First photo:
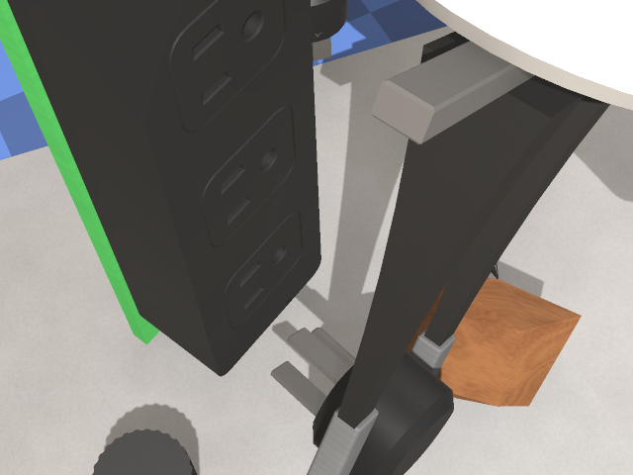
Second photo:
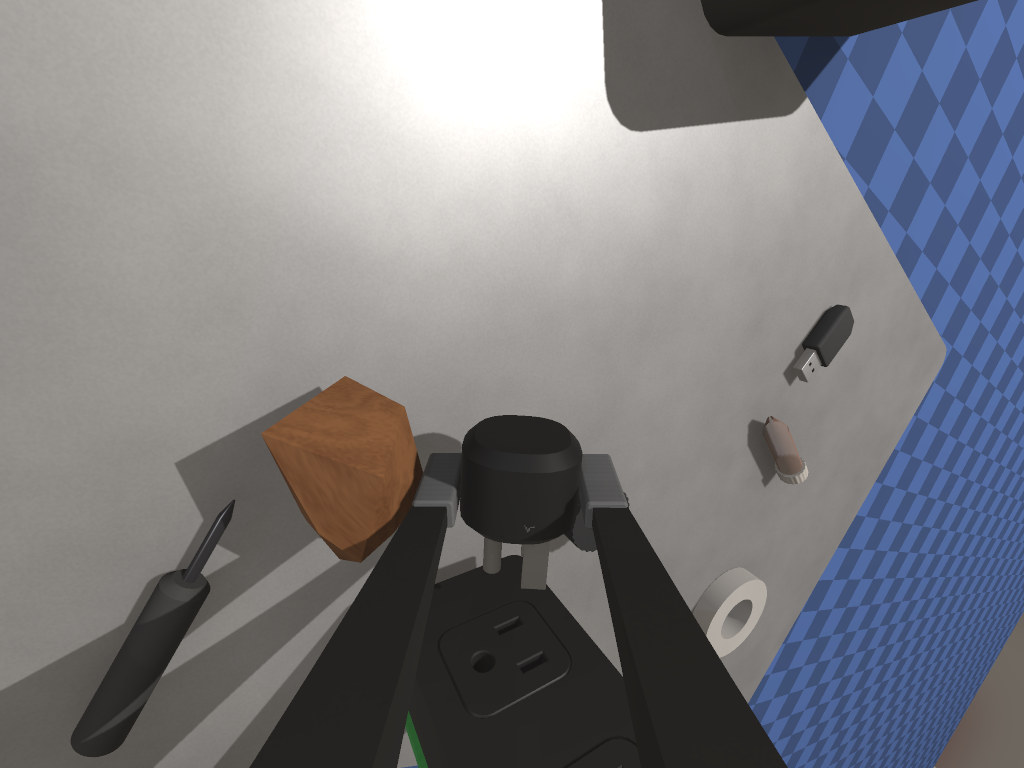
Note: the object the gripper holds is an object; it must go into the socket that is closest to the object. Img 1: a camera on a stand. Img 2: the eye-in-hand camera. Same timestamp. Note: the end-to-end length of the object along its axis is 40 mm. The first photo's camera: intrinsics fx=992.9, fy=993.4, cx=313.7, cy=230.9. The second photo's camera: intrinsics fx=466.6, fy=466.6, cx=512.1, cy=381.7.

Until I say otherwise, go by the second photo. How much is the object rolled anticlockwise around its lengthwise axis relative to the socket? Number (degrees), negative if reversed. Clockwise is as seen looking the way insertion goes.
-30
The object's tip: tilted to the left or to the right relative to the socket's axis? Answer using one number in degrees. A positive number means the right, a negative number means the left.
-4
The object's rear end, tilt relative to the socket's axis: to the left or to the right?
Right
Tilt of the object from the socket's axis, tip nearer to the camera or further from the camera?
Nearer
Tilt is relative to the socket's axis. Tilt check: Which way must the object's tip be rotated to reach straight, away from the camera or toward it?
The tip must be rotated 5° away from the camera.
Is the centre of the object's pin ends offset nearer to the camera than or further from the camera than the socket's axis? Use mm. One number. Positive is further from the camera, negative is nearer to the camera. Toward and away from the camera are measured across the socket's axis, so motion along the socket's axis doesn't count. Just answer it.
10.6
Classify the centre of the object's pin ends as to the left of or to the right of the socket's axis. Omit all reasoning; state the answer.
Right
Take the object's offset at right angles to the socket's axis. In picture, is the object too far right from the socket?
Yes
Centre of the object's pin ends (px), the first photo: [299, 342]
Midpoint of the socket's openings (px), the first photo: [265, 271]
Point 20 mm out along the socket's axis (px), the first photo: [327, 314]
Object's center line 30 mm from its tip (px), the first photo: [387, 422]
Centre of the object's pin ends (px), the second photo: [513, 570]
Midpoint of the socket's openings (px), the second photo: [503, 651]
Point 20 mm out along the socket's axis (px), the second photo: [502, 591]
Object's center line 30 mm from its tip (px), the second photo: [520, 469]
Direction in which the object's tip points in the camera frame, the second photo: [-0.06, 0.96, 0.27]
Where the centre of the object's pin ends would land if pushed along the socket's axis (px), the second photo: [513, 617]
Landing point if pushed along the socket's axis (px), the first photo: [248, 305]
